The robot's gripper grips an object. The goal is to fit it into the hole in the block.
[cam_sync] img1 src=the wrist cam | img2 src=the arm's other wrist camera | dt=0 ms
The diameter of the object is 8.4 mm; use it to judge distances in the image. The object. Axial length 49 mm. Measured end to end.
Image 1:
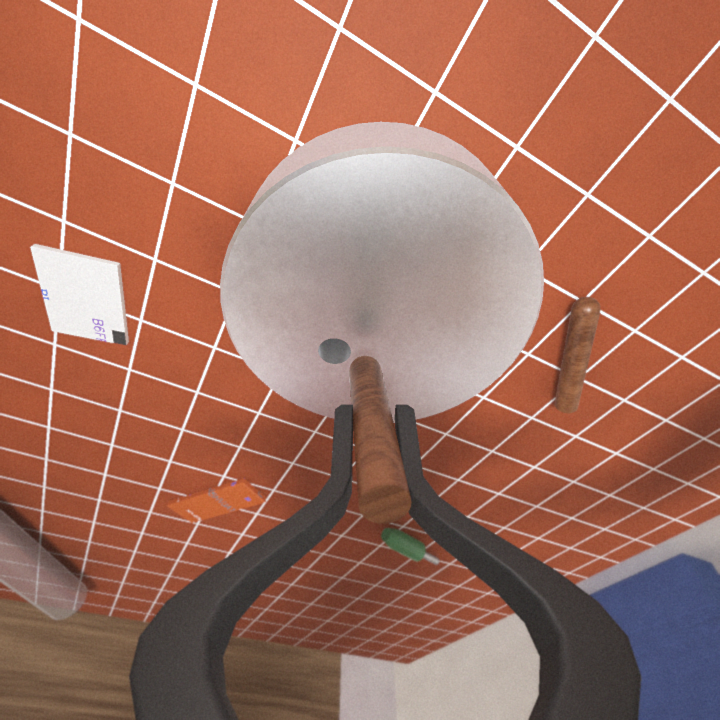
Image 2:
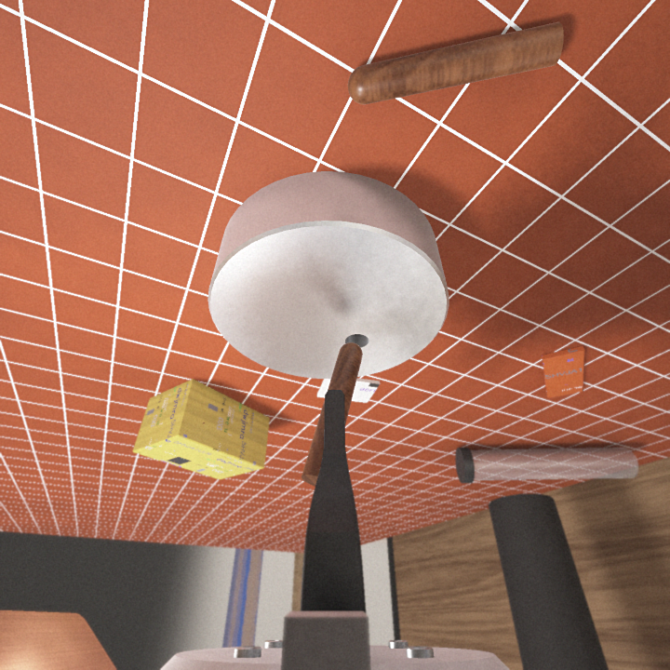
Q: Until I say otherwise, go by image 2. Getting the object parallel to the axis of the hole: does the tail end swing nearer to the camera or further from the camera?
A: further
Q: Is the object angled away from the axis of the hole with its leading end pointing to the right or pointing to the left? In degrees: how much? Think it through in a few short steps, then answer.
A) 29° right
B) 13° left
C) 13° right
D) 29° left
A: Leading end at (353, 345)
30 mm back along its center line: (332, 419)
If it were straight, that would be at (355, 424)
The difference has a component of 22.9 px to the left
At about 3.25 px/mm, that's 22.9 / 3.25 = 7.0 mm
Its tail end leans asin(7.0 / 30) = 13° that way, so its leading end points to the right
Final answer: C
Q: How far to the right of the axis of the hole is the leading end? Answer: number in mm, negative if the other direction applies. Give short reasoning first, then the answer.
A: Leading end at (353, 345), hole at (356, 341)
Gap along the axis ≈ 7.9 mm
Pushed straight in, it lands at (352, 328)
Its miss has a component of 3.9 px to the left
Scale that way ≈ 2.66 px/mm
Offset = 3.9 / 2.66 = 1.5 mm
Final answer: -1.5
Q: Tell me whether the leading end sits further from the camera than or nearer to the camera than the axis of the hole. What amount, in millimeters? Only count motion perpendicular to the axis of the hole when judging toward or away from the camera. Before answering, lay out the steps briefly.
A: Image 2: leading end at (353, 345), hole at (356, 341)
Image 1: leading end at (364, 364), hole at (334, 351)
Let g be the gap along the axis, d the offset away from image 2's camera, and s the offset to the right in image 2
s ≈ -1.5 mm
In image 2 it looks 1.4 mm out along the axis: 0.81 g + 0.59 d = 1.4
In image 1 it looks 8.1 mm across the axis (right is positive): -0.99 d + 0.15 s = 8.1
Solving: g = 7.9 mm, d = -8.4 mm
Final answer: nearer, 8.4 mm
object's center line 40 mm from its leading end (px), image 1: (379, 465)
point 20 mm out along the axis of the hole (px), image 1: (330, 402)
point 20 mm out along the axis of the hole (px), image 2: (358, 387)
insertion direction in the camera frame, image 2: [0.00, -0.80, 0.60]
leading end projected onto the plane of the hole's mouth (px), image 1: (363, 346)
